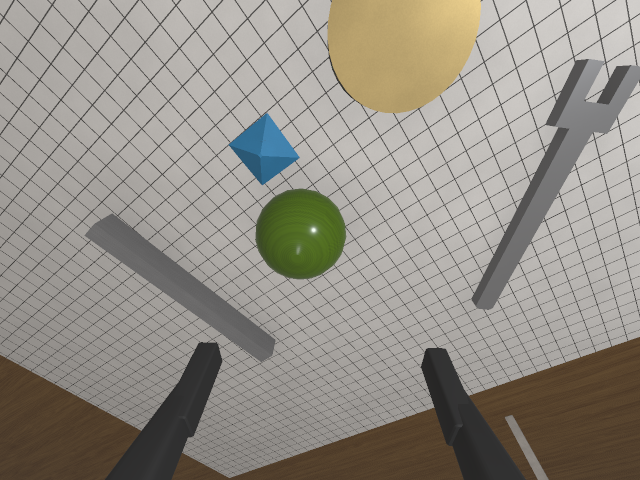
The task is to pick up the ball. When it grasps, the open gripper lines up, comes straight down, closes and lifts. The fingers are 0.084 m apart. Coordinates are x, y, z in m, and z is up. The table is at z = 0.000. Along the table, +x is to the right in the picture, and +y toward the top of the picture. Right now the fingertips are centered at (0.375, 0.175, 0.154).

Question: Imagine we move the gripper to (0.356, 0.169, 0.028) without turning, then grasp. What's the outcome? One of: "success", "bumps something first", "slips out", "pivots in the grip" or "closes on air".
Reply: success

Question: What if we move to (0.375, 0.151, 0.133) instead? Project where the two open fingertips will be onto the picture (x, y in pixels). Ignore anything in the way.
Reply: (242, 348) and (402, 353)

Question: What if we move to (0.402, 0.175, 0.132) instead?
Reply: (291, 316) and (467, 320)

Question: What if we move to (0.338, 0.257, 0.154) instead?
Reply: (37, 148) and (342, 151)

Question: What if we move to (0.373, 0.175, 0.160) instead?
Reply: (211, 364) and (423, 370)

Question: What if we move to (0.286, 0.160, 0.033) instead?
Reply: (167, 240) and (267, 241)

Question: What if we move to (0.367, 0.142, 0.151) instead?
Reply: (217, 391) and (391, 396)

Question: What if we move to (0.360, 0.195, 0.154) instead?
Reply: (174, 315) and (394, 320)

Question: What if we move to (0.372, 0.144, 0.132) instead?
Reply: (239, 357) and (395, 361)
